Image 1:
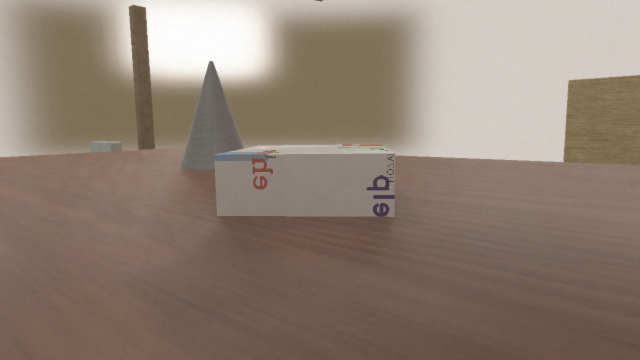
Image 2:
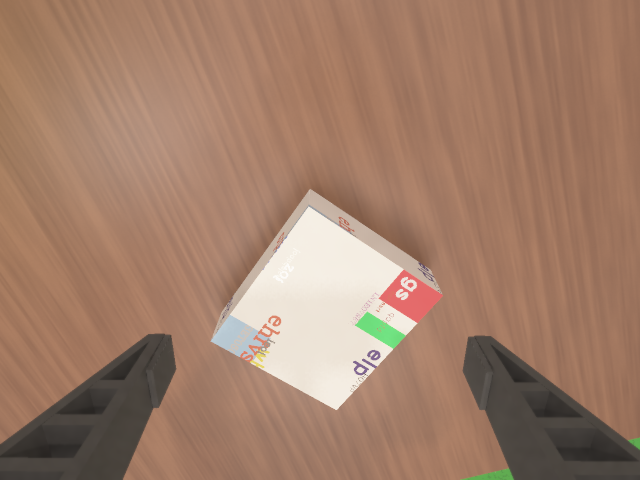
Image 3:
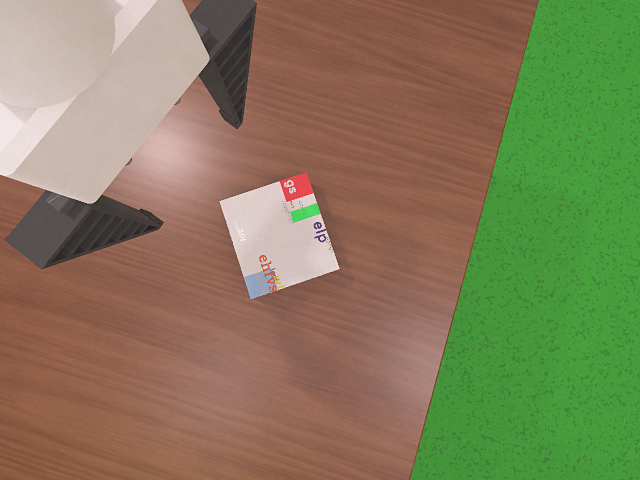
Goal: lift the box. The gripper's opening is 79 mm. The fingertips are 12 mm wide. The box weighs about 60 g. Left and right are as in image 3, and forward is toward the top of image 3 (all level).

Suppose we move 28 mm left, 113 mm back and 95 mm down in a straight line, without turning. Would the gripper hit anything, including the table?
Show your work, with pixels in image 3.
Path of the gripper's tip: (194, 170) to (191, 326)
Height above the table: 133 mm to 38 mm
Nothing is in the way.
Answer: No
